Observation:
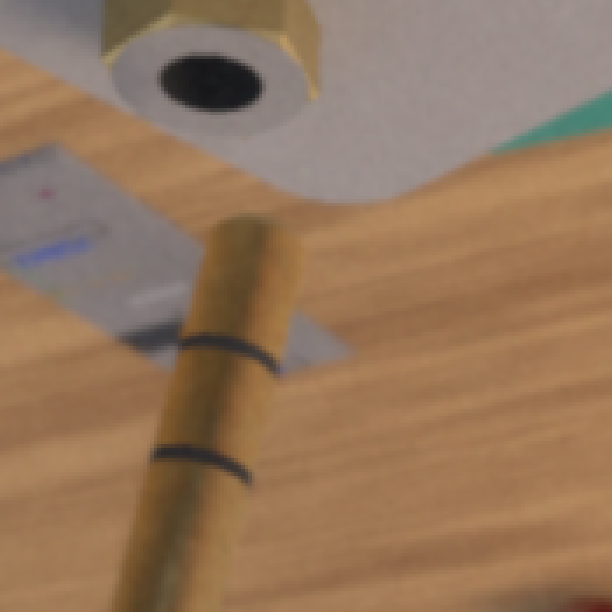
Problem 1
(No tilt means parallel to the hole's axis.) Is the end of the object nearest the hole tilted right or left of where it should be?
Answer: right

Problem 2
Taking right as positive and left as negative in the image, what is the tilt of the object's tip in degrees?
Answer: 11°

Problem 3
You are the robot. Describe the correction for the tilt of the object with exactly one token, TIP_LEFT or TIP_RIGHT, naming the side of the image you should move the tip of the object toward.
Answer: TIP_LEFT

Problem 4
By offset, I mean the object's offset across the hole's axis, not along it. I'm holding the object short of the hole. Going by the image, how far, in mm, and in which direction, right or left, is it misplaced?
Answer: 3.6 mm, right

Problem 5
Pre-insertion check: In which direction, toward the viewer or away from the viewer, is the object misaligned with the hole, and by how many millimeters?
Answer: Away from the viewer, 2.0 mm

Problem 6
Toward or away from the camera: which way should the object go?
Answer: Toward the camera

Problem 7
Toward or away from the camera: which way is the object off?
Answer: Away from the camera
